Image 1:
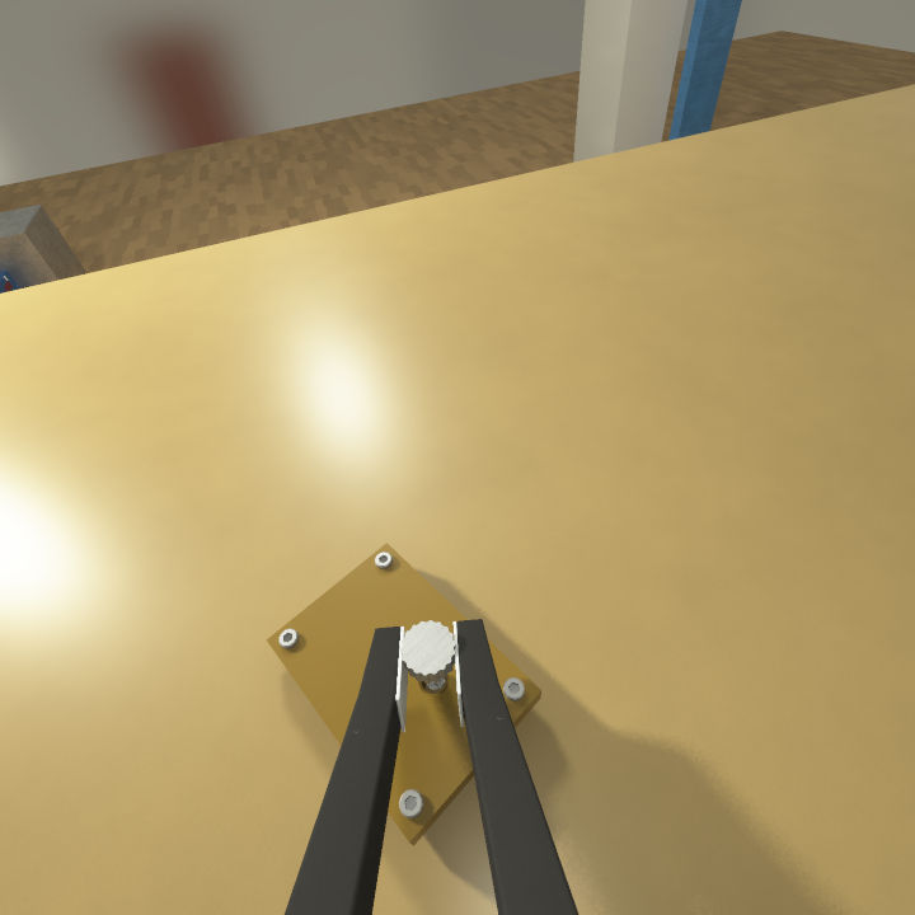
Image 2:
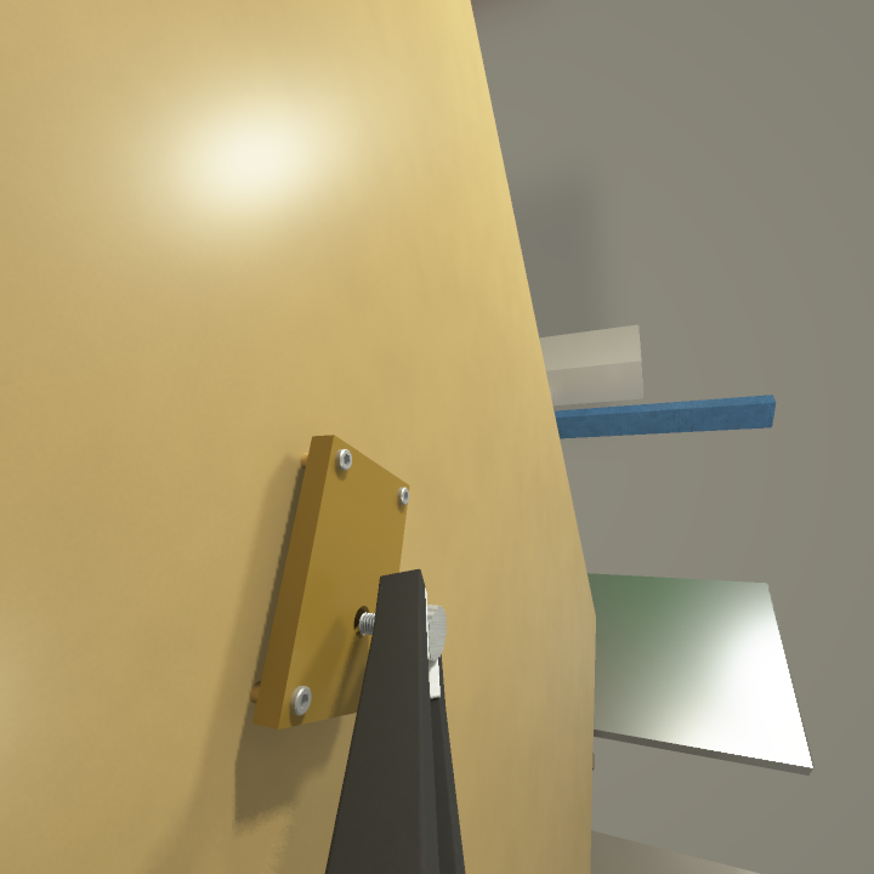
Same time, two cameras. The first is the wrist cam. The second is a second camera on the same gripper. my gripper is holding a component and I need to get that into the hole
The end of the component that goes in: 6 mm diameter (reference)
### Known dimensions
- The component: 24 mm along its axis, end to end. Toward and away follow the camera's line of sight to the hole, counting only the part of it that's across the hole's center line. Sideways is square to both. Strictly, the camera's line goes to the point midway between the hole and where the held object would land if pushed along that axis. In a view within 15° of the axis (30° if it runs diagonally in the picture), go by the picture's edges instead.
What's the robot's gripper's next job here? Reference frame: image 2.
Tilt the component's back end 2° towards the camera, pivoting on its tip. Then slide it straight in.
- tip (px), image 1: [435, 679]
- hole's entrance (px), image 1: [434, 680]
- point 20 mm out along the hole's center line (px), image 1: [424, 654]
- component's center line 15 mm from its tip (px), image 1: [430, 659]
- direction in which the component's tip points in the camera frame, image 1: [0.06, 0.68, 0.73]
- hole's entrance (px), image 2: [362, 621]
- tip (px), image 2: [363, 622]
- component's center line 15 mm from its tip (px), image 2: [409, 629]
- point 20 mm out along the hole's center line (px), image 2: [423, 628]
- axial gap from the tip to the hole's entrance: 0.3 mm
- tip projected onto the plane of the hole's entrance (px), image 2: [362, 622]
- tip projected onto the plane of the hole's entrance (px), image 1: [435, 679]
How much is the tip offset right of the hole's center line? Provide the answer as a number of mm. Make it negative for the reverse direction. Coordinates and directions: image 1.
0.5
